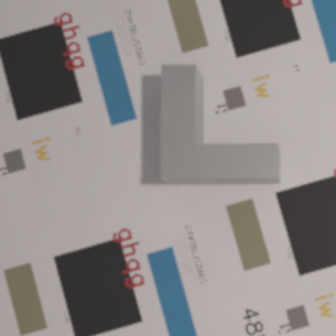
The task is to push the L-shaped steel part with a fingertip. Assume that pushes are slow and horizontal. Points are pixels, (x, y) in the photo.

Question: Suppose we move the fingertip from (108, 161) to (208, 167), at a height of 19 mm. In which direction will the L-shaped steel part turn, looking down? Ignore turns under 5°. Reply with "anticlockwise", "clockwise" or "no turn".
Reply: anticlockwise
